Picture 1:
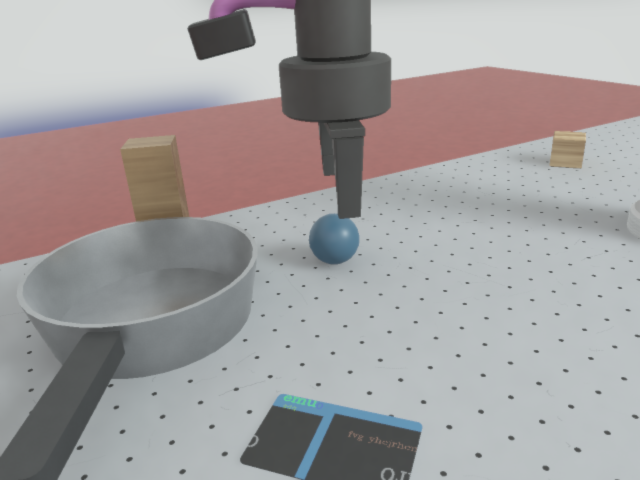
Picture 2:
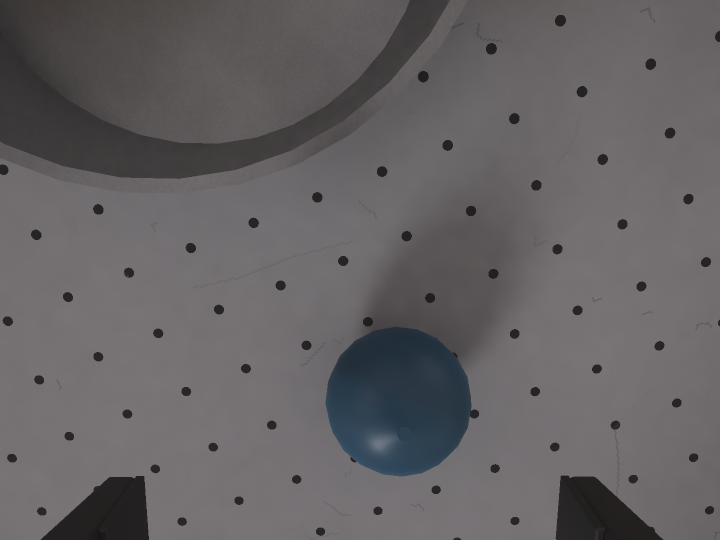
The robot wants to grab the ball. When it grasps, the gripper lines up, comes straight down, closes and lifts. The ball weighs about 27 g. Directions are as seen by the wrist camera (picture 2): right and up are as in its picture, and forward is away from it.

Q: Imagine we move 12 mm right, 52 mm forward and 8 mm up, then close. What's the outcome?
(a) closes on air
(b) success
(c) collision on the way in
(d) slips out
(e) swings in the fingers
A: b

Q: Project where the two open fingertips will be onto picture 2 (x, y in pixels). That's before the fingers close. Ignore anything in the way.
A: (248, 410) and (536, 410)

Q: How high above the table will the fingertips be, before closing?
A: 16 mm

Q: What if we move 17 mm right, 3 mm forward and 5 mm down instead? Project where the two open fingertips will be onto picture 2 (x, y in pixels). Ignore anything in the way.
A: (228, 524) and (626, 523)

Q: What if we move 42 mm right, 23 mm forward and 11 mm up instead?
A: (337, 426) and (681, 426)

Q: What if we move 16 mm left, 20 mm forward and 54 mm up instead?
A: (116, 268) and (470, 269)

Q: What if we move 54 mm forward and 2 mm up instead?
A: (212, 429) and (497, 429)
